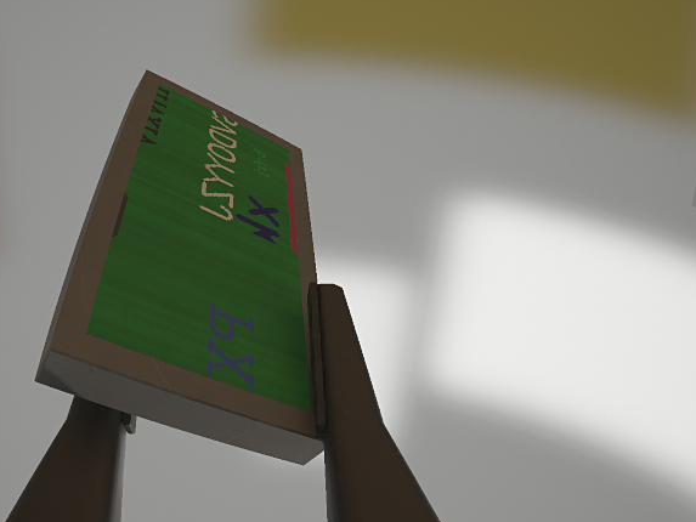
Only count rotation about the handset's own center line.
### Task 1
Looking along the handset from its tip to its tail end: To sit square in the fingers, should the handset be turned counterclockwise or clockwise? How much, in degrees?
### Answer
30° clockwise
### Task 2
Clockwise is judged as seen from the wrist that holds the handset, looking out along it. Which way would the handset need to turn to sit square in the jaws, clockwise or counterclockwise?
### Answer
counterclockwise
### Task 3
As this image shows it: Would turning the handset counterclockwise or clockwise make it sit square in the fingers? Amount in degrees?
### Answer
30° counterclockwise
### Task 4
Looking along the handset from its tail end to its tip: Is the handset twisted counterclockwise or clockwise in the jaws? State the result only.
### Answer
clockwise
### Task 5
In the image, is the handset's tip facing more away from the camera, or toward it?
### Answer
away
